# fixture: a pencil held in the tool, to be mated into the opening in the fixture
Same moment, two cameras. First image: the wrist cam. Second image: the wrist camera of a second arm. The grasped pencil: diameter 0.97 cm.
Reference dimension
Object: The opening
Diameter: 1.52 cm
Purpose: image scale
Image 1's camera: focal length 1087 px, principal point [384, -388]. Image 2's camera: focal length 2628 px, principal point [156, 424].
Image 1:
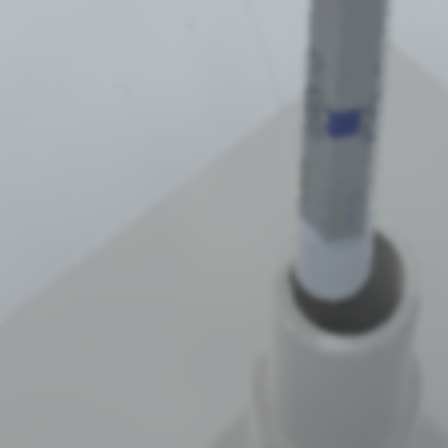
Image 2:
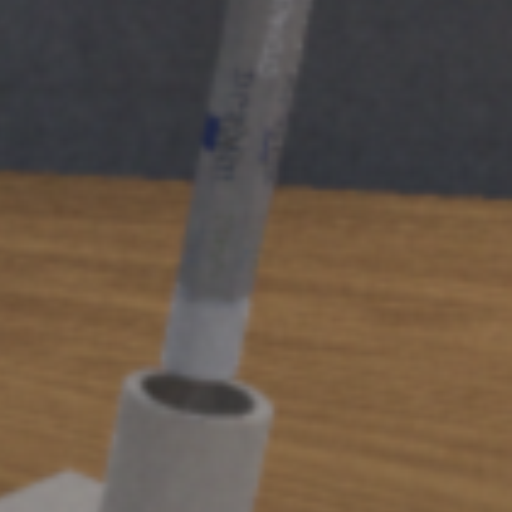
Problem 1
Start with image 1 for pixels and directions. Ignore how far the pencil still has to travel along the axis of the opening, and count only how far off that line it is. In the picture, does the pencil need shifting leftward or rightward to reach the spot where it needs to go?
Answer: It needs shifting rightward.

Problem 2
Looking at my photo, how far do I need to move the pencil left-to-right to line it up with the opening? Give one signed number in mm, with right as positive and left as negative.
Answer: +2.1 mm
